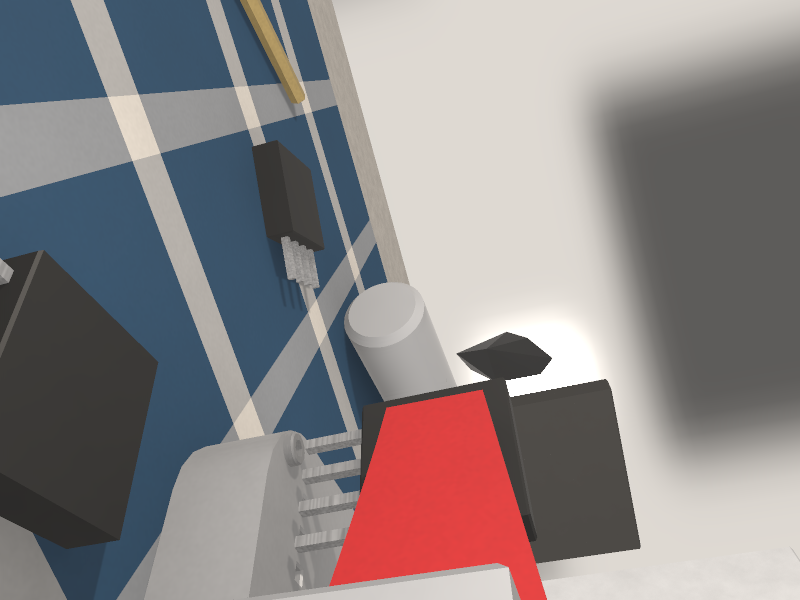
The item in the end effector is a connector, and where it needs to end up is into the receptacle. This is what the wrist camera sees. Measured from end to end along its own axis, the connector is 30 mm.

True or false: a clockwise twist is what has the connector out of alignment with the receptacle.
True
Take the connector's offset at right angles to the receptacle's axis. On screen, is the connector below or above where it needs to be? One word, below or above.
above
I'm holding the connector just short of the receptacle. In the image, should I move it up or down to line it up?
down
